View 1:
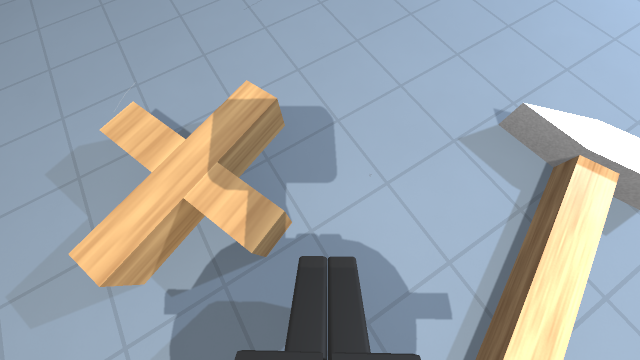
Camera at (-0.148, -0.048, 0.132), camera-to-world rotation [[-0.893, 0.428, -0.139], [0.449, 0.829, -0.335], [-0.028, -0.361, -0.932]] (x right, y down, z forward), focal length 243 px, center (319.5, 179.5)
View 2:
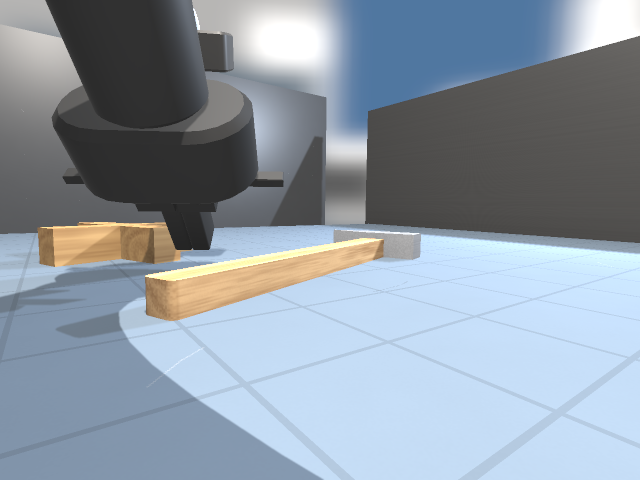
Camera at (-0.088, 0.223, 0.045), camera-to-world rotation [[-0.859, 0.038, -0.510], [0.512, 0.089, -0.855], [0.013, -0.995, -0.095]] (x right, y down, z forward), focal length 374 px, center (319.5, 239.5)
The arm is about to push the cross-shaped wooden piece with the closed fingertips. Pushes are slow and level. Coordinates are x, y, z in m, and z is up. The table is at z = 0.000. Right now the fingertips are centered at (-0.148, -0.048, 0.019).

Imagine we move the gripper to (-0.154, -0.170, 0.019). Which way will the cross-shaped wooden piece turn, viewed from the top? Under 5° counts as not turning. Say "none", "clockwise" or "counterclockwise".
counterclockwise

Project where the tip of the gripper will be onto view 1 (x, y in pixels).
(243, 75)

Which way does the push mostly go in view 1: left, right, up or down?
up

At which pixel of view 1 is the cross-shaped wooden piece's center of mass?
(197, 177)

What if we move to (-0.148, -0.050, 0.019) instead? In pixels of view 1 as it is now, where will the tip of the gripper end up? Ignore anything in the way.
(324, 270)

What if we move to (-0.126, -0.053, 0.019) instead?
(276, 288)
